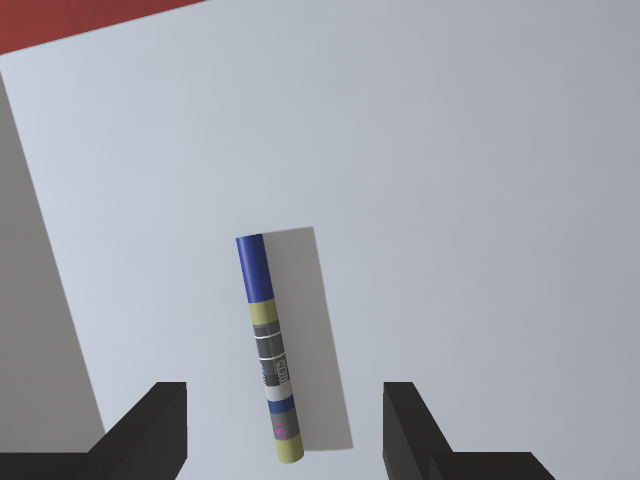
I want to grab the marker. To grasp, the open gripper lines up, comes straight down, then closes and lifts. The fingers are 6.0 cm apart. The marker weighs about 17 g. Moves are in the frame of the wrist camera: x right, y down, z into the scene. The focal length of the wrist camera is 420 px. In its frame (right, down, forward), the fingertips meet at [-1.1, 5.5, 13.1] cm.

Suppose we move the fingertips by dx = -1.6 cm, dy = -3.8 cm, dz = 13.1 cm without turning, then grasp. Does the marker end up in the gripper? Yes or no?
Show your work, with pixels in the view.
Open fingertips: [228, 267] and [325, 268]
Their height above the table: 0.3 cm
Way in: clear.
The fingers overlap it by 1.3 cm from their tips.
Width at the pads: 1.7 cm
Once gripped, the pads press on it head-on.
Weight: about 17 g
Center of mass: [270, 346], 4.9 cm horizontally from the middle of where it's gripped
The pads can hold that.
Answer: Yes

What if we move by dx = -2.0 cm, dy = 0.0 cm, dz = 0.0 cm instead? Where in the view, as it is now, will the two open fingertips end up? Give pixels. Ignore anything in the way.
[123, 417] and [316, 417]

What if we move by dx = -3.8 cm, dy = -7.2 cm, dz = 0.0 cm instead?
[68, 185] and [261, 186]

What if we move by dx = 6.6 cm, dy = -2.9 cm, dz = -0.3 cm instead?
[403, 325] and [600, 325]
